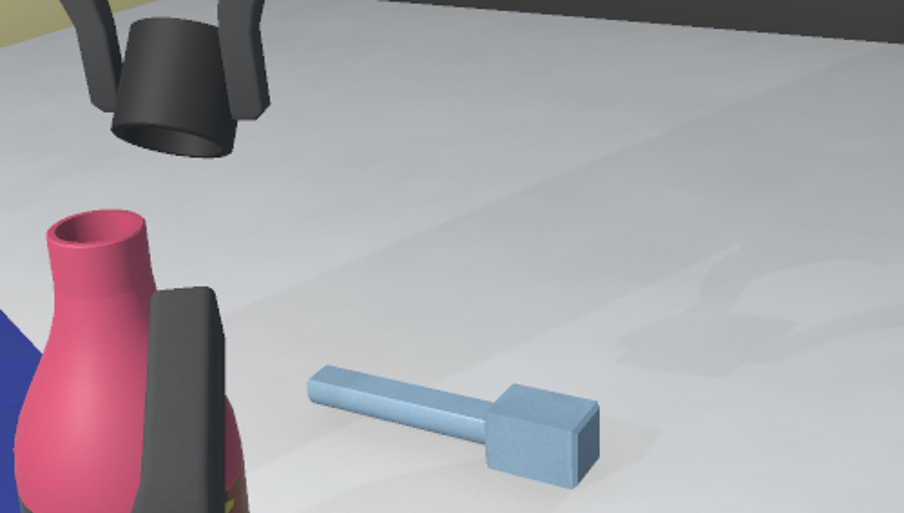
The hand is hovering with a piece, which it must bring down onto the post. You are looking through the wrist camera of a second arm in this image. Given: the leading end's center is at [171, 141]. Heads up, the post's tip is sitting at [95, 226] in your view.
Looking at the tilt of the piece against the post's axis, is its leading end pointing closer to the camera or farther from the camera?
closer
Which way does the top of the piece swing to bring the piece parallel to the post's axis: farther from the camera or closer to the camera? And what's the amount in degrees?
closer, 30°
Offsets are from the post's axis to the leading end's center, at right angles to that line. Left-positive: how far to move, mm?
16 mm
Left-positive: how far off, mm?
-16 mm
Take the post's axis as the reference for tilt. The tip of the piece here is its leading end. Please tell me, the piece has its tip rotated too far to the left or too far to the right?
Too far to the left.
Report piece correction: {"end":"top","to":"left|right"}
{"end":"top","to":"left"}
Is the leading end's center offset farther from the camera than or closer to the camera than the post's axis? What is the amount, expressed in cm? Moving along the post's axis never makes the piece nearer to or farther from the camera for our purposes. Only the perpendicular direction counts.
farther, 2.3 cm
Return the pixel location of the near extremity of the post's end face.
[96, 244]
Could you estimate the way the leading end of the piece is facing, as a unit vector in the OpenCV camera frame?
[-0.17, 0.97, -0.16]
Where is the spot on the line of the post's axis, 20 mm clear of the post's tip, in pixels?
[80, 119]
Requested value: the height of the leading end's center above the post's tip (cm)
0.7 cm
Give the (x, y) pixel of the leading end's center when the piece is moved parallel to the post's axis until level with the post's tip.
[175, 174]
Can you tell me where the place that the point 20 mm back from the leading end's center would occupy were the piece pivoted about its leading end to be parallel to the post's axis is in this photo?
[159, 40]
